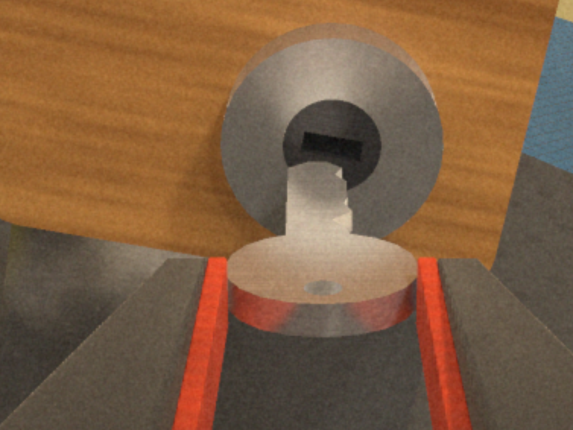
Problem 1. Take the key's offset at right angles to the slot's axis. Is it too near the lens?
No
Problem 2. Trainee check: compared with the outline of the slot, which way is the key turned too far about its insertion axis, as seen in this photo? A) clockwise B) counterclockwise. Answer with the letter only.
B
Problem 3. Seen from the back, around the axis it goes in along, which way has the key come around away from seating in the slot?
Counterclockwise
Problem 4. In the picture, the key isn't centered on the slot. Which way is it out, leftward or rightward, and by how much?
Leftward, 2.1 mm
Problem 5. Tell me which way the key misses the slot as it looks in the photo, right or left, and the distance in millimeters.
Left, 2.1 millimeters
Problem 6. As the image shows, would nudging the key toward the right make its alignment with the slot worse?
No
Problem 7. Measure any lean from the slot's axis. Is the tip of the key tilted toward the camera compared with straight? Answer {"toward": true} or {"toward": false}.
{"toward": false}
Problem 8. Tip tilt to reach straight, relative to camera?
3° toward the camera.
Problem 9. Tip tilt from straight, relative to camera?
3° away from the camera.
